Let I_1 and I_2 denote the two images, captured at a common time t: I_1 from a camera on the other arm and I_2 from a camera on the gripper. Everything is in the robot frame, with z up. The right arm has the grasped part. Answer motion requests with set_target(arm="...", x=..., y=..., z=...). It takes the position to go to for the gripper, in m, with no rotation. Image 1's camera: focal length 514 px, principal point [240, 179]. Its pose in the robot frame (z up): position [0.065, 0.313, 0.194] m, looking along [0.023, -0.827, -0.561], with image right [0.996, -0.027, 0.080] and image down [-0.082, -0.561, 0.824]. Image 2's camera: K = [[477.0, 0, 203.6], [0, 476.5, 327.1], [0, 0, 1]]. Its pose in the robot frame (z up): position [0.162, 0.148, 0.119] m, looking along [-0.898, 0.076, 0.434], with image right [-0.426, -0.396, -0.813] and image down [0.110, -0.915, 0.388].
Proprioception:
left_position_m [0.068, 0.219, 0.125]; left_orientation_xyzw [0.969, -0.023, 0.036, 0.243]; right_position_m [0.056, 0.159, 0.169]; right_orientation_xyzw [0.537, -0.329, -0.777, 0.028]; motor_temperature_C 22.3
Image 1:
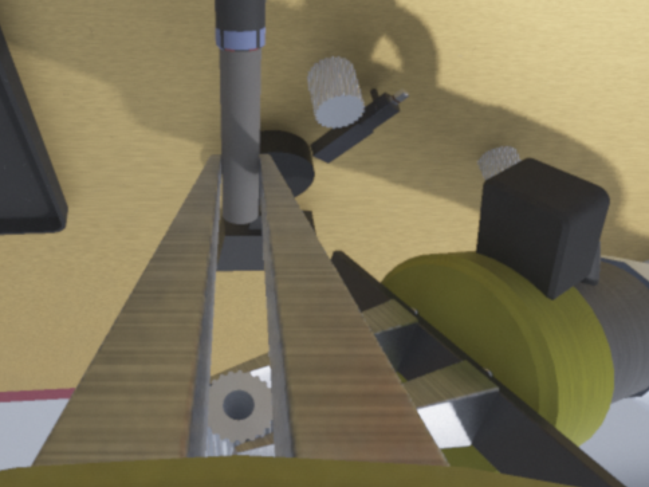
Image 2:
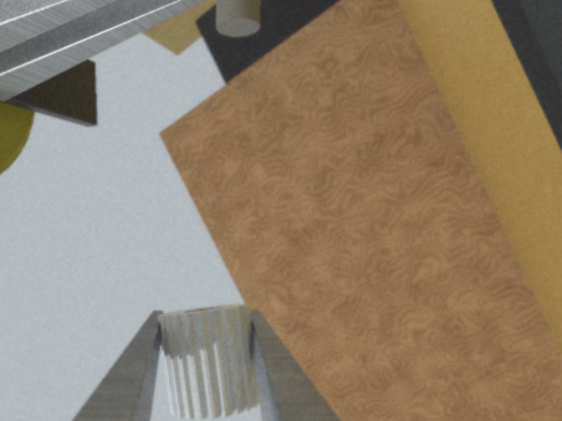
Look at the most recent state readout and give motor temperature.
22.3 C
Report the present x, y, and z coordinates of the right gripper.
[0.056, 0.159, 0.169]
